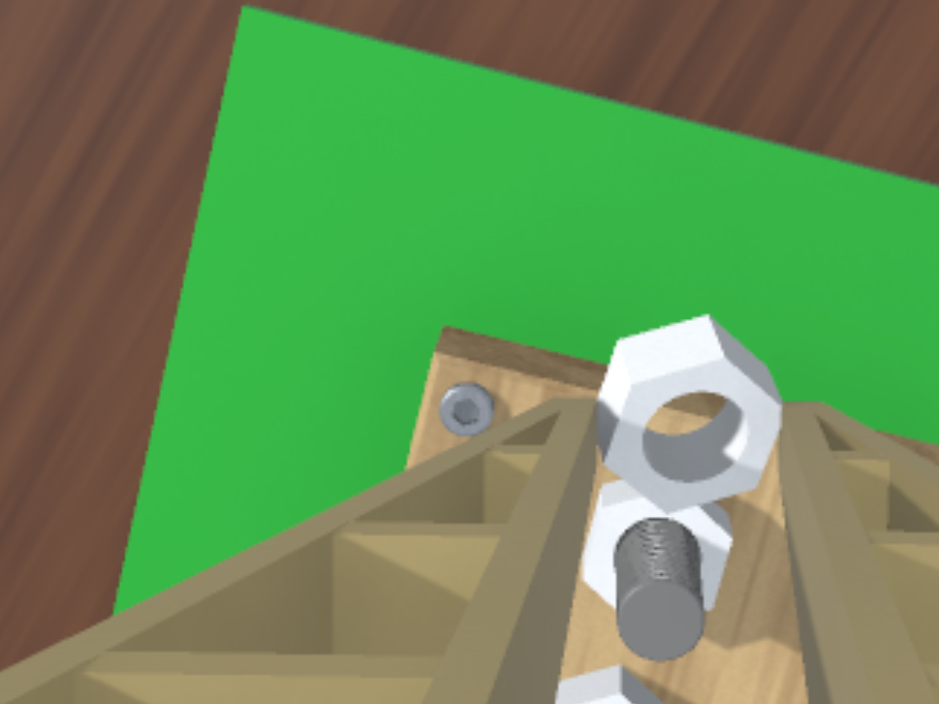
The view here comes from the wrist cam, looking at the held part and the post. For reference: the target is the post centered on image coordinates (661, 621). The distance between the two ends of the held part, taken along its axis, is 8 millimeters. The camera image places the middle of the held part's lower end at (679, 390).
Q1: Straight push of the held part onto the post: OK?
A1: Not yet. Tilt the held part's back end 8° left and 17° to the near side, pivoting on its leading end. Shift the held part 3.8 mm left and 28.6 mm to the far side. Then push it straight on.
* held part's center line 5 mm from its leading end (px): (688, 418)
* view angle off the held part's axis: 34°
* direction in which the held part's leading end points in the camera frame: [-0.21, -0.48, 0.85]
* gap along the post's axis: 8.9 mm
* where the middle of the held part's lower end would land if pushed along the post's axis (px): (676, 367)
